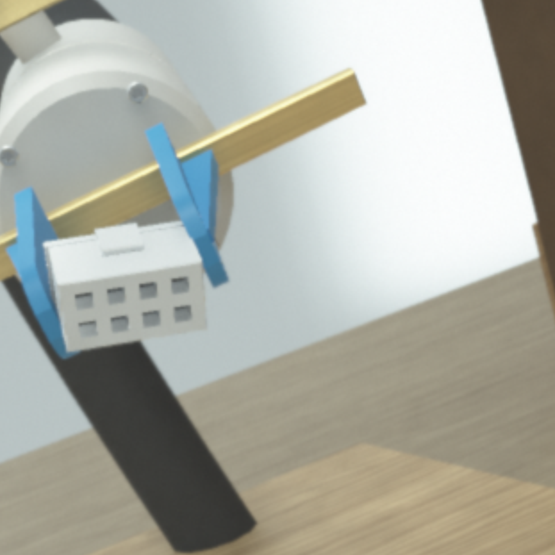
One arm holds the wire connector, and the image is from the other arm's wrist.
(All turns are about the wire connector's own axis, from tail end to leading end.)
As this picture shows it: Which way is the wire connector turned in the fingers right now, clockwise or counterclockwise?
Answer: Clockwise
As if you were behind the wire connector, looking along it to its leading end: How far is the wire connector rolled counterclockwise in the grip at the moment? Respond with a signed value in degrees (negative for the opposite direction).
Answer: +19
